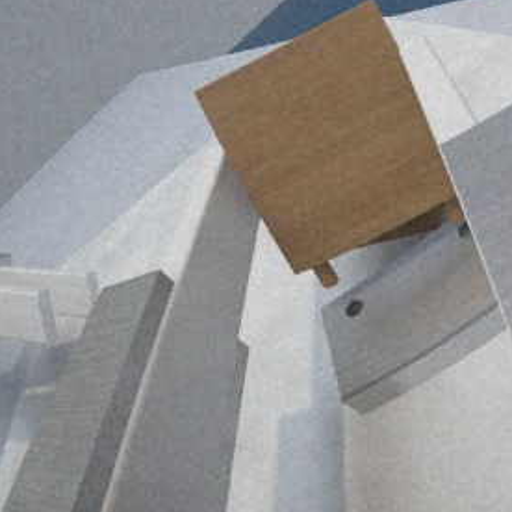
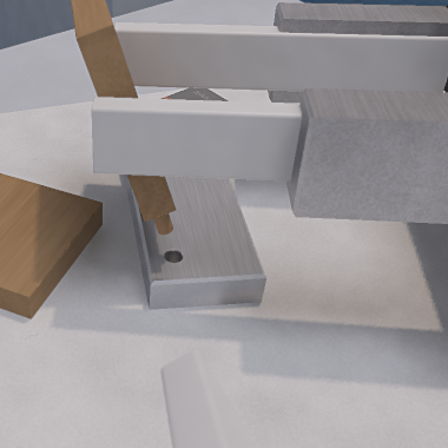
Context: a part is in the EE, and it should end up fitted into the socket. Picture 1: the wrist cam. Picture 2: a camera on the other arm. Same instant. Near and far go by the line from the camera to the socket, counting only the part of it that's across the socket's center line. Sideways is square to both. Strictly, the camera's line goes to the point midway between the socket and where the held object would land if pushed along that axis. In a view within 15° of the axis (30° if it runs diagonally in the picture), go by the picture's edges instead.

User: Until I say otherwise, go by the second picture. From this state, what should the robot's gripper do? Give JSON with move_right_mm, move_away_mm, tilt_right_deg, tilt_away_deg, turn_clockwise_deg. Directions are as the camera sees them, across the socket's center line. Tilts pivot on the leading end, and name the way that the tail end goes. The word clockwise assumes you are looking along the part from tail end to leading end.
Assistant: {"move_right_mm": 2.7, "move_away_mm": 0.5, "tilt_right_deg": 20, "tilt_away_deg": -7, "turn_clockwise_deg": 1}
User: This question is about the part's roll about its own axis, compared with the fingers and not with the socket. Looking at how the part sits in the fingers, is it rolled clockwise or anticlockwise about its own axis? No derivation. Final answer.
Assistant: anticlockwise
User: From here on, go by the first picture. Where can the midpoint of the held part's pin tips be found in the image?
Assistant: [395, 253]
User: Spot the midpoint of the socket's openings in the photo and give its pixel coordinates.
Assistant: [410, 271]
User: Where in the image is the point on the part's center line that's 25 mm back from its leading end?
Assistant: [357, 185]
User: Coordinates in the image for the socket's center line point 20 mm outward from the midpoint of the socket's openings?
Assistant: [374, 236]
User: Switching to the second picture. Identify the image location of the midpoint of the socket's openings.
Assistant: [164, 217]
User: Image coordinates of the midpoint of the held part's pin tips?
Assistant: [157, 202]
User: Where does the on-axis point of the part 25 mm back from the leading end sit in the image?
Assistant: [135, 140]
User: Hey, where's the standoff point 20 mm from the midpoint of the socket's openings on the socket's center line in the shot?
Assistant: [167, 172]
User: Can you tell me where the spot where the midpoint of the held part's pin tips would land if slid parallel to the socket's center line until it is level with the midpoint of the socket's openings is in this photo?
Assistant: [156, 218]
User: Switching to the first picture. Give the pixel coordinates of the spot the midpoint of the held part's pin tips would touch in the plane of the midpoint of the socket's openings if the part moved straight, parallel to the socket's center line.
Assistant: [407, 265]
